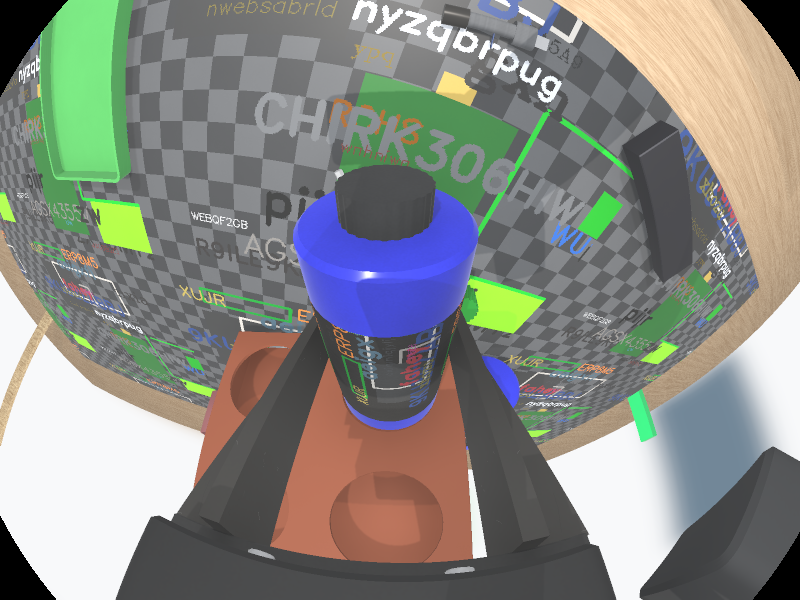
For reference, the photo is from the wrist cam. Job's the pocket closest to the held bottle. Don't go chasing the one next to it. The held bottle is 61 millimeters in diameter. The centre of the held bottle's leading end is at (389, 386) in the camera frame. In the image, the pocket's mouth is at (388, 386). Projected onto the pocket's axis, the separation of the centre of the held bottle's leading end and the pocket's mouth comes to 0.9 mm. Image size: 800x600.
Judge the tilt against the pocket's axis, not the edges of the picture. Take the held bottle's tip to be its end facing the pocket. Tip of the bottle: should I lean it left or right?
Right.
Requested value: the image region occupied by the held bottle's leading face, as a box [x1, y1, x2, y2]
[346, 350, 433, 427]
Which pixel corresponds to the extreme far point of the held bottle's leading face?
(386, 350)
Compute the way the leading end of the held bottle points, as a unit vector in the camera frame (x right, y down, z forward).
[-0.03, 0.67, 0.75]
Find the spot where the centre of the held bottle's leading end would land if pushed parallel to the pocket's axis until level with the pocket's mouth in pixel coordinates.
(389, 387)
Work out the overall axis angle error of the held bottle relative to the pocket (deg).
2
